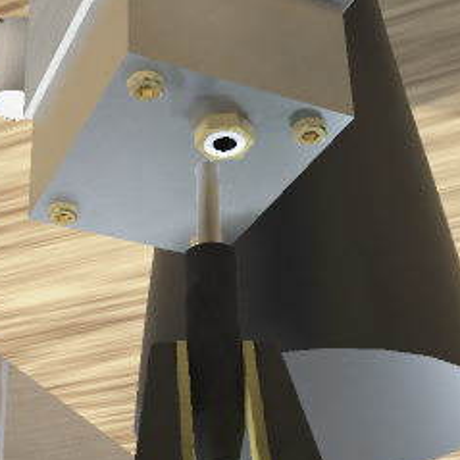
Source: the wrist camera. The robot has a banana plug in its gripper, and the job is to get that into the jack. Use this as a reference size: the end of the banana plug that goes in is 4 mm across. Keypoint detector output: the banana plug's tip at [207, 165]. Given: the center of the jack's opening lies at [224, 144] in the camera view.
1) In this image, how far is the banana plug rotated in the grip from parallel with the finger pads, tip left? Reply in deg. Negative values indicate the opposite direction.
0

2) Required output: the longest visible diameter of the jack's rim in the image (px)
24

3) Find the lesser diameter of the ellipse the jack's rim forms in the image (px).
15

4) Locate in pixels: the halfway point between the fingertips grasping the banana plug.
[213, 352]

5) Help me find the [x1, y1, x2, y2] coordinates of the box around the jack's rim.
[212, 136, 236, 151]

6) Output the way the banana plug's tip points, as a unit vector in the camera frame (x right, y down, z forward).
[0.00, -0.90, 0.43]

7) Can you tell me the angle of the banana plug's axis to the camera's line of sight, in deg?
54

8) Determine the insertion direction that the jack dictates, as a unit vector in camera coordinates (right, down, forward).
[0.00, -0.90, 0.43]

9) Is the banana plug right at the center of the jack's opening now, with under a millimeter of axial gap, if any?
No

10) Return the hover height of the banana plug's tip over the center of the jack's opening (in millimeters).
4.4

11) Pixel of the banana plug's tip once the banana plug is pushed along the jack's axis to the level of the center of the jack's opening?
[206, 144]

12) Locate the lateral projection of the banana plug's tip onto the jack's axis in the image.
[225, 165]

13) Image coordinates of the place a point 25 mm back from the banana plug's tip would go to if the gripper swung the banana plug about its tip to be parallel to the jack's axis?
[212, 293]
